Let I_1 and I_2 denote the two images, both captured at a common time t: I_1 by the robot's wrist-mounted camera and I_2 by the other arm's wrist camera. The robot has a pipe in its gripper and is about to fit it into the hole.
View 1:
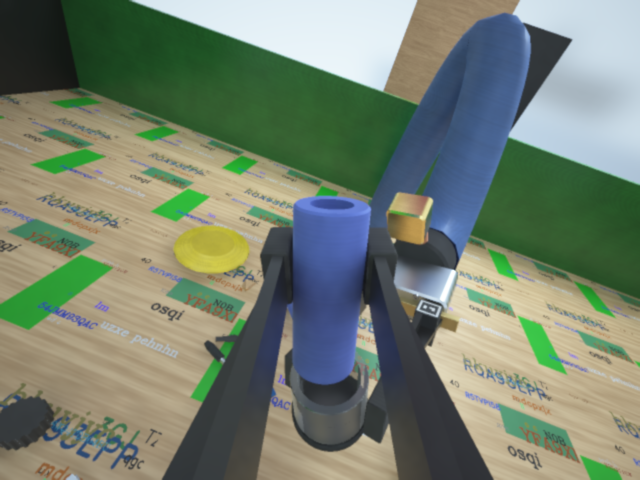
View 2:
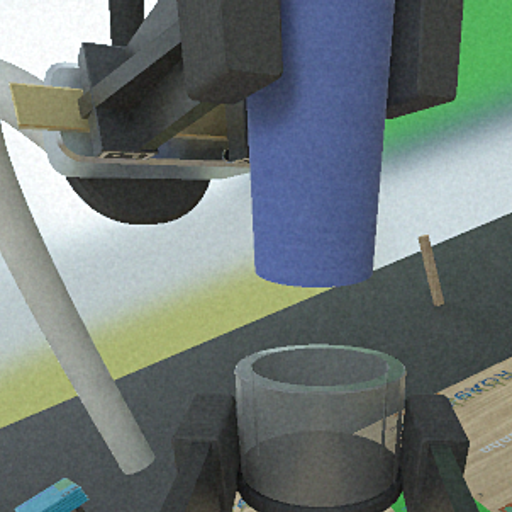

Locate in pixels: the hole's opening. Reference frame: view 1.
(329, 373)
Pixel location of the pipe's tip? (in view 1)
(323, 358)
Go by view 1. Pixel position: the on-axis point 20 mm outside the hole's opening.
(328, 347)
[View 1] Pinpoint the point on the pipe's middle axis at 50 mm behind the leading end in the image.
(328, 260)
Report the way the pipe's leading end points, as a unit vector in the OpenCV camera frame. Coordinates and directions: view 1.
[-0.04, 0.93, 0.36]
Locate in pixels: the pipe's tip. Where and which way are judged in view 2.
(314, 269)
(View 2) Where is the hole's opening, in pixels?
(320, 364)
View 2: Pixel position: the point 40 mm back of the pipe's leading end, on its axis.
(317, 65)
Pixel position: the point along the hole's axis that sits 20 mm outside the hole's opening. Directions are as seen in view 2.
(320, 279)
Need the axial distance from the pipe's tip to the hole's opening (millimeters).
22 mm
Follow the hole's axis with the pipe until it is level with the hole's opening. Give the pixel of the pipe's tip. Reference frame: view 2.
(313, 356)
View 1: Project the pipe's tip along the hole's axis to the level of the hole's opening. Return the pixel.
(324, 386)
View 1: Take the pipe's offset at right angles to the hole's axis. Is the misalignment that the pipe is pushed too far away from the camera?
No
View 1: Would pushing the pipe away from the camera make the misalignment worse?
No
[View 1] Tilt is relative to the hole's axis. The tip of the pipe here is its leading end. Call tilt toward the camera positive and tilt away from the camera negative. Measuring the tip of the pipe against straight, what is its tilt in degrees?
+8.9°
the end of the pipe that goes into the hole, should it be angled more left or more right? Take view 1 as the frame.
right
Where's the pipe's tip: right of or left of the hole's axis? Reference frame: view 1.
left
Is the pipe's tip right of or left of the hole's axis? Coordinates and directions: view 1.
left
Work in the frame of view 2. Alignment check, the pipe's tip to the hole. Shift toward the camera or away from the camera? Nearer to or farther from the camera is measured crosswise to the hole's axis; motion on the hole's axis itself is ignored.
toward
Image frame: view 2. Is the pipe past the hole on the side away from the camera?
Yes
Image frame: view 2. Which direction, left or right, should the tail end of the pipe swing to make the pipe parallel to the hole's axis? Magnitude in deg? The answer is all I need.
left, 1.0°
